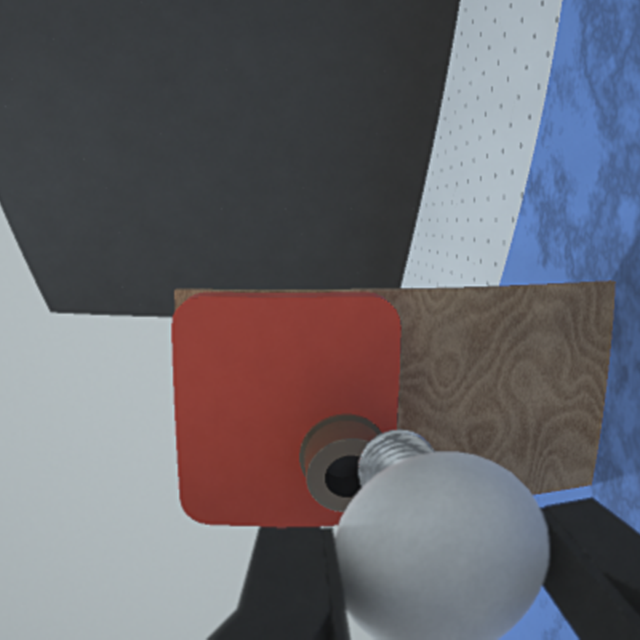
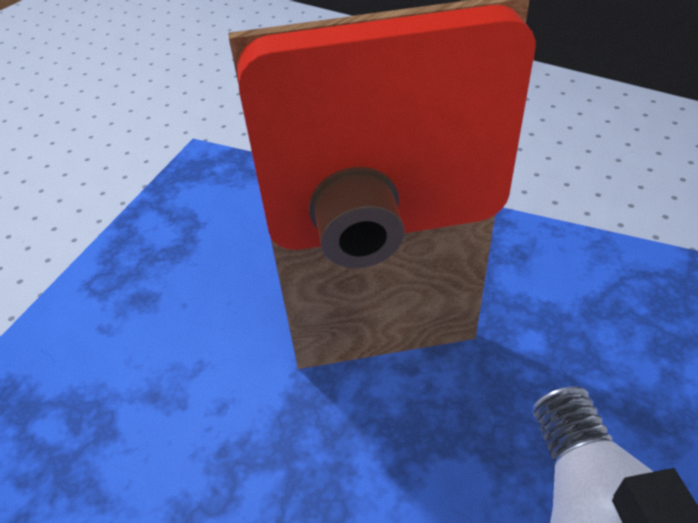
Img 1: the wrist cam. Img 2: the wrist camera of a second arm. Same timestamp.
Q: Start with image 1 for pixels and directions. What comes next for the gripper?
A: Move the grasped bulb 13 mm left and 40 mm farther from the camera. Then slide it straight in.
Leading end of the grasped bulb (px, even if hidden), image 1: [395, 463]
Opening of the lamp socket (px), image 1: [349, 476]
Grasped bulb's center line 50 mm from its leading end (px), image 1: [462, 600]
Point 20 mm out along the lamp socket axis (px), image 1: [355, 503]
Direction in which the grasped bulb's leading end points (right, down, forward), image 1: [-0.01, 0.02, 1.00]
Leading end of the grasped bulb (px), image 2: [558, 401]
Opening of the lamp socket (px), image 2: [363, 239]
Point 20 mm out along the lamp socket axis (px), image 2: [373, 279]
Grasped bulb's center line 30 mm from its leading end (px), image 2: [609, 505]
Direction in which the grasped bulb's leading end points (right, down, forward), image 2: [-0.19, -0.71, 0.68]
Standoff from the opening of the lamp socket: 76 mm
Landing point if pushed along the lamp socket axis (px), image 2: [476, 221]
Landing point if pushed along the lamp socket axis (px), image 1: [353, 367]

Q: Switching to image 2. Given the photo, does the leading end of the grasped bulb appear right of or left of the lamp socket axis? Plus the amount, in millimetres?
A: Right, 41 mm

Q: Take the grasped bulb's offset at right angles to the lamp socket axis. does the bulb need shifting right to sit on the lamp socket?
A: no
